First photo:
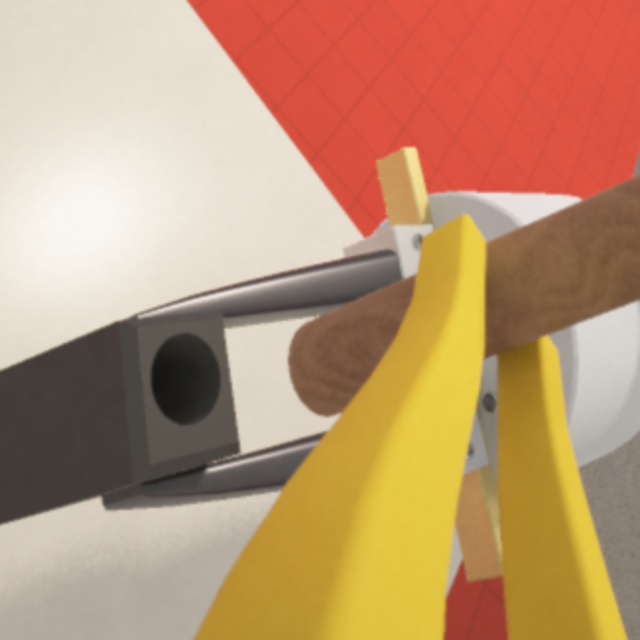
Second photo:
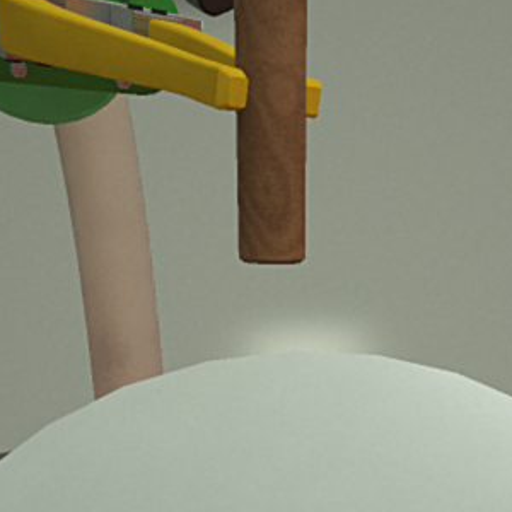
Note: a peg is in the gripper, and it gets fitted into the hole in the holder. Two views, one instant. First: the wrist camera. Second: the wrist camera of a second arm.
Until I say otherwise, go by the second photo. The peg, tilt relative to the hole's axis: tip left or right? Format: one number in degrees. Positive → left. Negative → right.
2

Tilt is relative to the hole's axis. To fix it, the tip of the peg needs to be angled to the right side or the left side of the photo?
It needs to be angled to the right side.

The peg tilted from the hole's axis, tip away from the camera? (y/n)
No

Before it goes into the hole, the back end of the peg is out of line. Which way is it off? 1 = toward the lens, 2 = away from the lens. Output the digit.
2

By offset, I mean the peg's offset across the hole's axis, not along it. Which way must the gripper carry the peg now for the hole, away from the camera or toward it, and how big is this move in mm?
Away from the camera, 2.0 mm.

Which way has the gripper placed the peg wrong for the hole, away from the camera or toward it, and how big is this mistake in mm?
Toward the camera, 2.0 mm.
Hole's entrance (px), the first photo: [186, 378]
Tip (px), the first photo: [317, 369]
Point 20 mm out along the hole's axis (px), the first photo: [269, 347]
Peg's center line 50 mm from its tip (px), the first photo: [573, 264]
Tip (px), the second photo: [272, 262]
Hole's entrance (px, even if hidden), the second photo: [300, 375]
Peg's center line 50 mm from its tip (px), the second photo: [270, 19]
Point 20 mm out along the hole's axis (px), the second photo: [297, 293]
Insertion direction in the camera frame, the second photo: [0.01, 0.96, 0.28]
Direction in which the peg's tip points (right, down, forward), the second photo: [-0.02, 0.97, 0.25]
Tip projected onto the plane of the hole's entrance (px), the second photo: [277, 378]
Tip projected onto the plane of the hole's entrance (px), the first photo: [200, 409]

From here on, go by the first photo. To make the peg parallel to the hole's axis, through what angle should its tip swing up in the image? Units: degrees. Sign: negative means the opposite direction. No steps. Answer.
2

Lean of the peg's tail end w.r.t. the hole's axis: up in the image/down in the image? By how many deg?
Up, 2°

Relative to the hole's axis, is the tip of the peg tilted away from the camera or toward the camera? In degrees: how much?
Away, 1°

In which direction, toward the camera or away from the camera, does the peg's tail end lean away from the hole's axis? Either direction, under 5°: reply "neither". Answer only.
neither

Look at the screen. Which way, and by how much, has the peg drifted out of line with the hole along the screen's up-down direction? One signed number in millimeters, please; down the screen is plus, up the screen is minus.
+5.7 mm

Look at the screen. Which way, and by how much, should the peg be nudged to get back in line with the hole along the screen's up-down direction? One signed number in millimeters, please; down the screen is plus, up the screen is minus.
-5.7 mm
